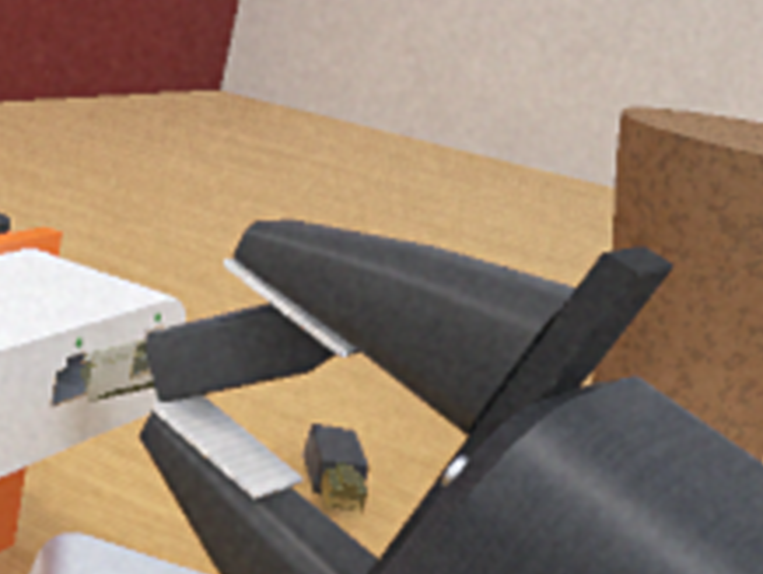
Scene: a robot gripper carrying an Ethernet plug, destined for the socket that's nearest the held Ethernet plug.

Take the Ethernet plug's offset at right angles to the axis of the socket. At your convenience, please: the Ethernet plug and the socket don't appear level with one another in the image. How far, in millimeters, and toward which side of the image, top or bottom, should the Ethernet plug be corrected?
Toward the bottom, 2.2 mm
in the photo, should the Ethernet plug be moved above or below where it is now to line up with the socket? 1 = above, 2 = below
2
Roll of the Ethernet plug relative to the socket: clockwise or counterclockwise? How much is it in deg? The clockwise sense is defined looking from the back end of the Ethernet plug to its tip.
Unclear from this view: probably between 12° clockwise and 16° counterclockwise. I'd look again from closer, or from another side.
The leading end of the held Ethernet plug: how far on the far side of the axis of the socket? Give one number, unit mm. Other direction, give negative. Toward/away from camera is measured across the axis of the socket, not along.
-0.9
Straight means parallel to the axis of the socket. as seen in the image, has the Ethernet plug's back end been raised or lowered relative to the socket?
it's been raised.
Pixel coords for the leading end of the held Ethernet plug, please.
(94, 380)
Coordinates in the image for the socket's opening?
(71, 382)
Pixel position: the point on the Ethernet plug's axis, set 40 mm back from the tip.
(289, 336)
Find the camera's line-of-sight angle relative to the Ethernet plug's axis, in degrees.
65°
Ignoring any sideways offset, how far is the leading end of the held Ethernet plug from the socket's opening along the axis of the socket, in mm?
5.3 mm
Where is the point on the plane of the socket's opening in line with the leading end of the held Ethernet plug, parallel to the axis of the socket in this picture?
(73, 371)
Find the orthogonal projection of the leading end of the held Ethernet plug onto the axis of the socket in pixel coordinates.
(92, 391)
